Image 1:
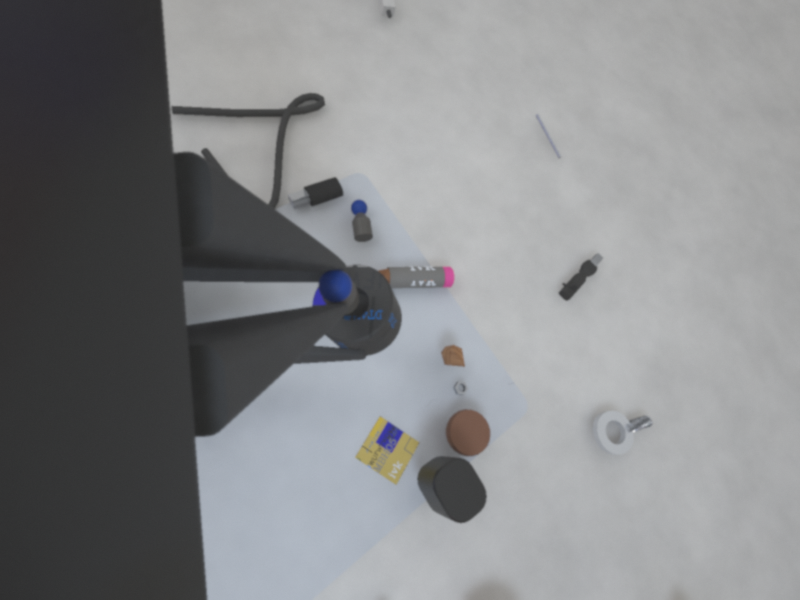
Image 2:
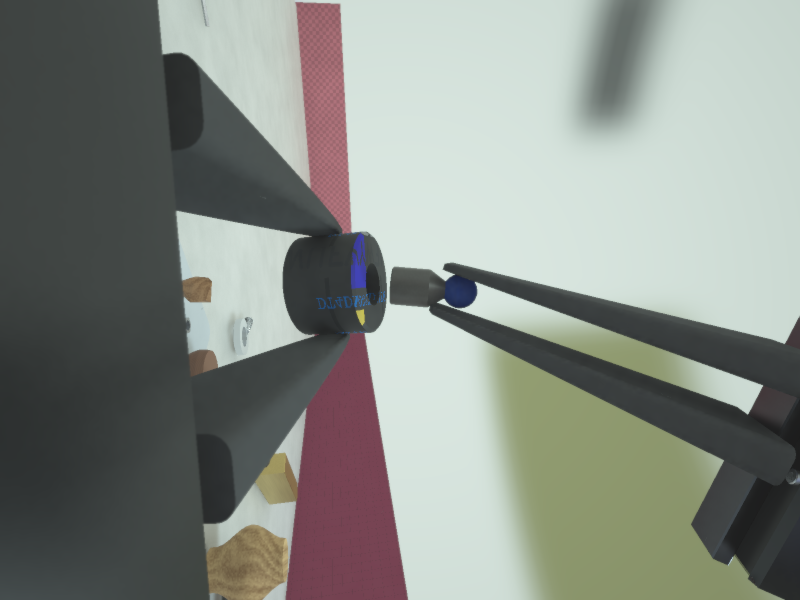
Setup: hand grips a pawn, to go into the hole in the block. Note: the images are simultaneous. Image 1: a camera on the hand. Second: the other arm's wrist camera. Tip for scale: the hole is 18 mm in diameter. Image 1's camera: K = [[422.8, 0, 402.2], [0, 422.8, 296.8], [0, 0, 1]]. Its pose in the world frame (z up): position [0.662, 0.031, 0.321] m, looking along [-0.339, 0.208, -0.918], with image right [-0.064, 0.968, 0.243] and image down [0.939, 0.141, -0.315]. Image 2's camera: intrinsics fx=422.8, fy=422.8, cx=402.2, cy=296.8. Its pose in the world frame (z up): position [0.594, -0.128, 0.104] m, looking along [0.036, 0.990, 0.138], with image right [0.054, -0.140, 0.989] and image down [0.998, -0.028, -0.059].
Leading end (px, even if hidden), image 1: (343,299)
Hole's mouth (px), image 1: (351,303)
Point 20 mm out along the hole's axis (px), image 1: (340,288)
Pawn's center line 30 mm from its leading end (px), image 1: (334,284)
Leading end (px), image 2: (391,285)
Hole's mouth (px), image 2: (373,284)
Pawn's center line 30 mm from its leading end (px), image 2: (464,291)
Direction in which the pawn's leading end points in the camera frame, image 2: [-0.99, -0.09, 0.07]
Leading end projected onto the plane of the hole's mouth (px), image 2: (371,286)
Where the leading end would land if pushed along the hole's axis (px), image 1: (347,305)

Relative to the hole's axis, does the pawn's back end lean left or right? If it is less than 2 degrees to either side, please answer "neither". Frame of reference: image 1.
Right

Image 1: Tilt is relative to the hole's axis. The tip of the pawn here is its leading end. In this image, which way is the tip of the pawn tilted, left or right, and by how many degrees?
Left, 10 degrees

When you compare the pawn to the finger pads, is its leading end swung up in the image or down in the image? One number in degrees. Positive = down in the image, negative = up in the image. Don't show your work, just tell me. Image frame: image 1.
14

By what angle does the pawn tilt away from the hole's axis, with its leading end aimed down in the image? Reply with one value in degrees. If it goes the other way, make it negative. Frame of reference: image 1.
-9

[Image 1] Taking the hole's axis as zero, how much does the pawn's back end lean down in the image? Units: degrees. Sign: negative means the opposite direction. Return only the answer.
9

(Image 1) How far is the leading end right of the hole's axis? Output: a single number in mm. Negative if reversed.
-2.1

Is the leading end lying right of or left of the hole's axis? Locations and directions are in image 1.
Left

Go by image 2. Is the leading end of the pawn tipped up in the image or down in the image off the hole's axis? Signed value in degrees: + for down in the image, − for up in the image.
-8

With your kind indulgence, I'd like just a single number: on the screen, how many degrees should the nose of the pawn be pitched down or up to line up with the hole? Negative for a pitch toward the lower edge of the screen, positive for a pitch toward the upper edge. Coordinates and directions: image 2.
-8°

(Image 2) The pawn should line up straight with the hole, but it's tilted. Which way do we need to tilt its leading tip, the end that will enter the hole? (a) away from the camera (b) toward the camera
a

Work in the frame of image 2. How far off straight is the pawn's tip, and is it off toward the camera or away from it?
11°, toward the camera
